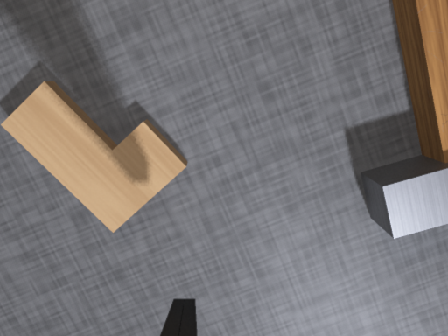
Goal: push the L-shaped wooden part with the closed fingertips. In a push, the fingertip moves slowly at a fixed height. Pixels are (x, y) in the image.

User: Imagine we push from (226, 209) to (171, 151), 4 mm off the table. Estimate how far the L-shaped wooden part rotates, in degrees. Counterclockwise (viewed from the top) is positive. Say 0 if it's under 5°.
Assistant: 14
